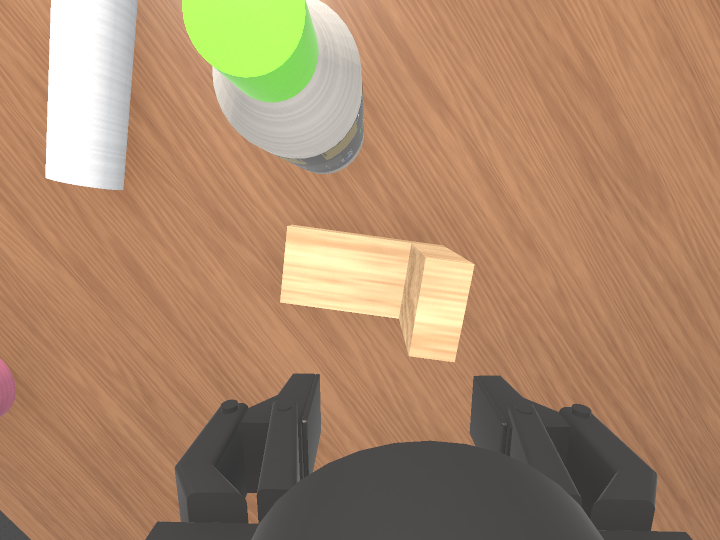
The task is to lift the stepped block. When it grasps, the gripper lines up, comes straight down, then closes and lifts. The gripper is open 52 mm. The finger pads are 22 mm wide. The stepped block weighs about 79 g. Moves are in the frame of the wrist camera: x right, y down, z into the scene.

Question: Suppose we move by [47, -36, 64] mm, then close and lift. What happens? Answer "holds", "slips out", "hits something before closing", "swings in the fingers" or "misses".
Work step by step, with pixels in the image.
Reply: Open fingertips: [422, 288] and [522, 288]
Their height above the table: 52 mm
Way in: a finger hits the stepped block at [428, 275].
Answer: hits something before closing

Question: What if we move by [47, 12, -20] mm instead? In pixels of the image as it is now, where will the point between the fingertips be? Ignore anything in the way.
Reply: [566, 471]

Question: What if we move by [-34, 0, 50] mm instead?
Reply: [315, 364]
